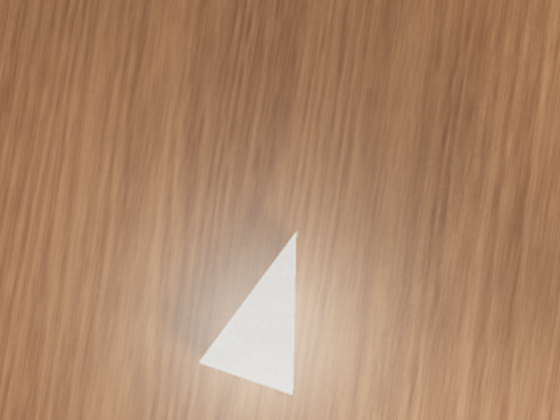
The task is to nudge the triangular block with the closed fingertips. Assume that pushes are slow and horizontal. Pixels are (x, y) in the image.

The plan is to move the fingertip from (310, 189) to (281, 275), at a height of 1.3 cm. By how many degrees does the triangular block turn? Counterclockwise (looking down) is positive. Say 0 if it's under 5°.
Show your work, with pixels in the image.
In the image, it goes mostly down.
The center of mass is at (262, 330).
The push's line passes through the center of mass.
Pushing down, through the center of mass, slides it with almost no turn.
Answer: 0
